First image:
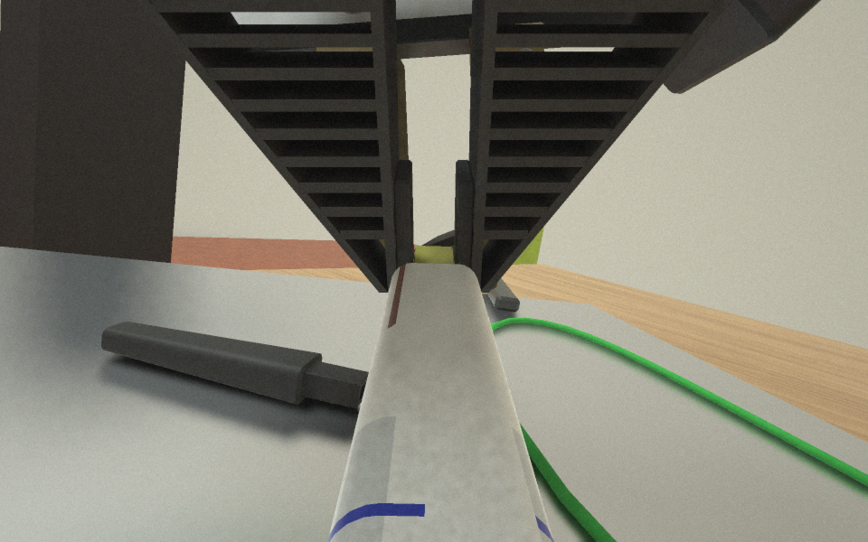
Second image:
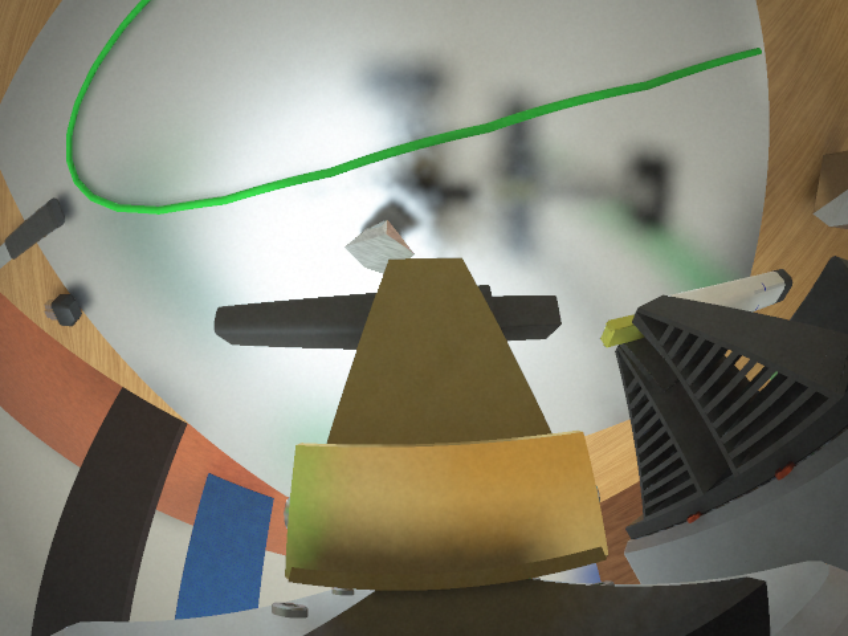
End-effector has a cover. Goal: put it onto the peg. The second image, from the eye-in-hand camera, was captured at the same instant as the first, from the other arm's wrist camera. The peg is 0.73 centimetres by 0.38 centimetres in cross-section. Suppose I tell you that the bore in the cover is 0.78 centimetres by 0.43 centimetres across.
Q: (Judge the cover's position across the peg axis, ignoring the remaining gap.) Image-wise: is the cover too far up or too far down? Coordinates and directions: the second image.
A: Too far up
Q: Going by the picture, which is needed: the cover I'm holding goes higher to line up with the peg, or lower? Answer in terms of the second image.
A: lower
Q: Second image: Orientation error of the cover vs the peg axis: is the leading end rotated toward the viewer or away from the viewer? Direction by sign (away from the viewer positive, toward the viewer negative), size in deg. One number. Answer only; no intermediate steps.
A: -0.9
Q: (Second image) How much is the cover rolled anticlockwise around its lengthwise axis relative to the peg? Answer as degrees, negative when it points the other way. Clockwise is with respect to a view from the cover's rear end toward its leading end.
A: -23.2
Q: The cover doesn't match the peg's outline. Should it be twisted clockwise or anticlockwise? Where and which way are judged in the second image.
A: anticlockwise
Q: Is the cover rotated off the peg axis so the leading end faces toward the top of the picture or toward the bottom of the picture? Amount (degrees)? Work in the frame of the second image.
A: 8.6° down
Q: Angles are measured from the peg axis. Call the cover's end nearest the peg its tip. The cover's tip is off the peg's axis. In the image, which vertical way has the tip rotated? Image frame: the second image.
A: Down
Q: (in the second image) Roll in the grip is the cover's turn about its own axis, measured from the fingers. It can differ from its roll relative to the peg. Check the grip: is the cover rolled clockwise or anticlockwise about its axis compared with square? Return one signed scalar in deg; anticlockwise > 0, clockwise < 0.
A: -18.3
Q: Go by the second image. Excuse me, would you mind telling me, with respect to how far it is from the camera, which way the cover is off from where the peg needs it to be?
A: Too far from the camera
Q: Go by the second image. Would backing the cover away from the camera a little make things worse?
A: Yes
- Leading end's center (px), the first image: [435, 278]
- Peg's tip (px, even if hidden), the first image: [433, 254]
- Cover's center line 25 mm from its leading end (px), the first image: [441, 263]
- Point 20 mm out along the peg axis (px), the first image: [433, 233]
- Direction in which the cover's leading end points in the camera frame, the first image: [-0.07, 0.15, -0.99]
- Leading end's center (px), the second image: [551, 318]
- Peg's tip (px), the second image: [604, 334]
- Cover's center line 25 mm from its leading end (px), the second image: [459, 320]
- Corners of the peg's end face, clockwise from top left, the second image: [605, 322], [611, 330], [603, 347], [598, 338]
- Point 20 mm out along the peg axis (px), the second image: [538, 350]
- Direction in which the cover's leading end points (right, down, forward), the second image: [1.00, -0.03, 0.03]
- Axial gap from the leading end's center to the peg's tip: 0.0127 m
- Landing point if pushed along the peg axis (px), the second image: [590, 310]
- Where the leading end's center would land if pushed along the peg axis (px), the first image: [436, 296]
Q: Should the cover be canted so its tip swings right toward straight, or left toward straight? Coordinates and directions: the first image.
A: Right
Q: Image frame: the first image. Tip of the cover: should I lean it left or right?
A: Right.
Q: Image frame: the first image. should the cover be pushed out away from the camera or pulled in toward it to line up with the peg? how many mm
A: pulled in toward the camera, 8.8 mm
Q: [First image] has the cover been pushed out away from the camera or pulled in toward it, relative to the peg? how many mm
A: pushed out away from the camera, 8.8 mm
